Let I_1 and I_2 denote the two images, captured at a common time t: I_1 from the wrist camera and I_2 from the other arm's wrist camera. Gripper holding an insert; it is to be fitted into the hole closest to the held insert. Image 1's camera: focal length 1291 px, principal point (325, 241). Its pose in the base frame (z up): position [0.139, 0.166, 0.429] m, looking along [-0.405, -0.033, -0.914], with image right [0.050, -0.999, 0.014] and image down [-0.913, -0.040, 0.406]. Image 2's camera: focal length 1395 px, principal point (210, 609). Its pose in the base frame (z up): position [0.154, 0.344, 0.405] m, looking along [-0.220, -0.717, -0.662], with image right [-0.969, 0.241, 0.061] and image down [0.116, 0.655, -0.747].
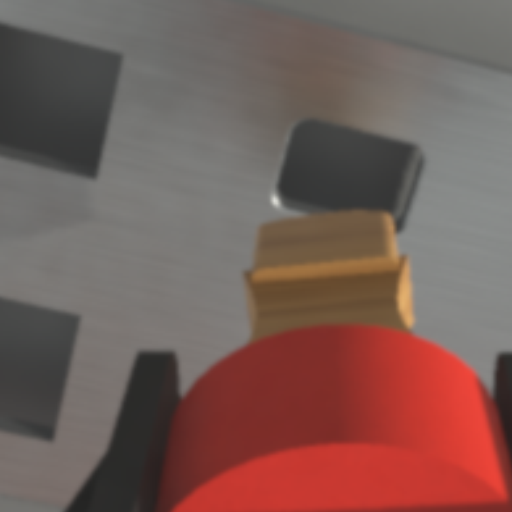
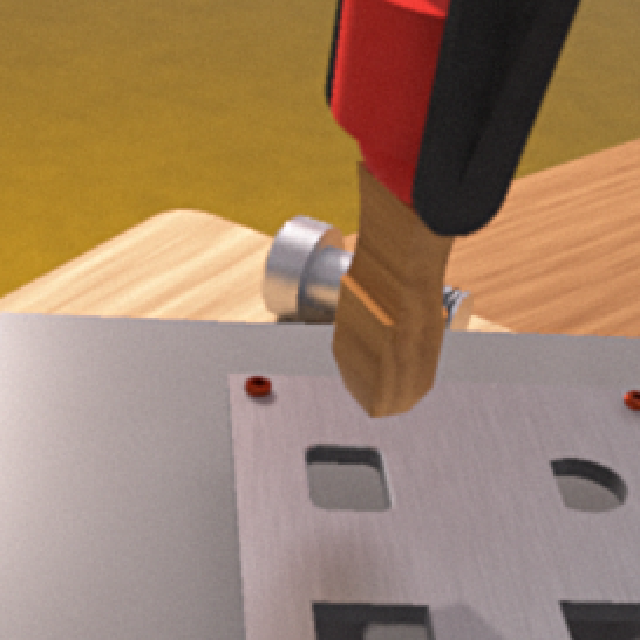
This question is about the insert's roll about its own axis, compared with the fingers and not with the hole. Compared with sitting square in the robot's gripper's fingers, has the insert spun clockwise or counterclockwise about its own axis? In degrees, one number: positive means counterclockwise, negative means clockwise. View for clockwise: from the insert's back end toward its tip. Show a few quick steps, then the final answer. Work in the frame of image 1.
Across its tip, its midline runs from (285, 243) to (367, 235)
Square in the fingers, that would run from (285, 239) to (368, 239)
So it's rolled about 6° counterclockwise
Answer: 6
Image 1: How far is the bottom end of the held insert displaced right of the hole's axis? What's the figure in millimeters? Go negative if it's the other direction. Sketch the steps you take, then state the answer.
Tip at (326, 239), hole at (348, 178)
Gap along the axis ≈ 18.3 mm
Pushed straight in, it lands at (324, 186)
Its miss has a component of 24.7 px left
Scale that way ≈ 7.14 px/mm
Offset = 24.7 / 7.14 = 3.5 mm
Answer: -3.5
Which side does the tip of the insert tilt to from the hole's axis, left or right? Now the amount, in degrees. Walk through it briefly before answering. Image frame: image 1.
Tip at (326, 239)
50 mm back along its center line: (334, 459)
If it were straight, that would be at (334, 459)
The difference has a component of 0.0 px left
At about 10.88 px/mm, that's 0.0 / 10.88 = 0.0 mm
Its back end leans asin(0.0 / 50) = 0° that way
Answer: 0°
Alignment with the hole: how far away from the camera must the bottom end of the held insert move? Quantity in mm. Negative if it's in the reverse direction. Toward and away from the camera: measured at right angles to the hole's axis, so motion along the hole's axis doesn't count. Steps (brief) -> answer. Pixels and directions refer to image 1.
Image 1: tip at (326, 239), hole at (348, 178)
Image 2: tip at (376, 398), hole at (348, 476)
Let g be the gap along the axis, d the offset away from image 1's camera, and s the offset to the right in image 1
s ≈ -3.5 mm
In image 1 it looks 7.5 mm out along the axis: 0.36 g + 0.93 d + 0.02 s = 7.5
In image 2 it looks 13.5 mm out along the axis: 0.82 g + 0.29 d + 0.5 s = 13.5
Solving: g = 18.2 mm, d = 1.1 mm
Answer: -1.1
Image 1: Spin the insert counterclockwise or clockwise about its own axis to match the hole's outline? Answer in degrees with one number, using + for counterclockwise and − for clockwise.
-21
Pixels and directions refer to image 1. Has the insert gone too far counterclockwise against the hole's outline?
Yes
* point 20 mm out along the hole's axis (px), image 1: (353, 235)
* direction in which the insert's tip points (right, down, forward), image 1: [-0.01, -0.41, 0.91]
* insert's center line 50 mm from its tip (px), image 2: (425, 103)
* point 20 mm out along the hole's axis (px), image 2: (363, 380)
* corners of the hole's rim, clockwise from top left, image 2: (305, 444), (380, 447), (393, 510), (313, 508)
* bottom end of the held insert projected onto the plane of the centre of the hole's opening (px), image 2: (362, 487)
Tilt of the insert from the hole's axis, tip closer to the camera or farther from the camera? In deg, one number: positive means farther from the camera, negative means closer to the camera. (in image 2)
0
